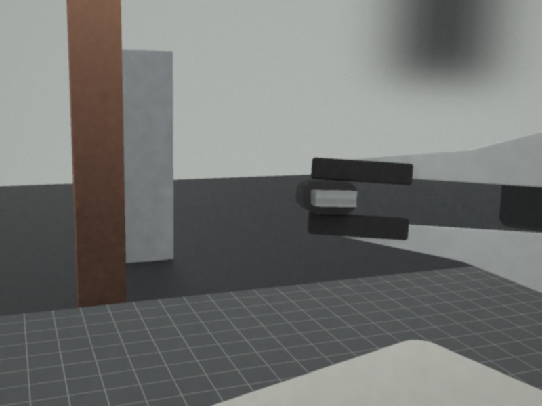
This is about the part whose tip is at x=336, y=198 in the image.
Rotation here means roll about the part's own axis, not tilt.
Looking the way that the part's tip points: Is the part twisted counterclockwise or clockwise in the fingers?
clockwise

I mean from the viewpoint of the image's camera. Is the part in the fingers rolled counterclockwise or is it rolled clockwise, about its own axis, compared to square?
counterclockwise

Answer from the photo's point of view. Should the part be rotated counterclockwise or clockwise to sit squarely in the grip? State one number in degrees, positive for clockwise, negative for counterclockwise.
3
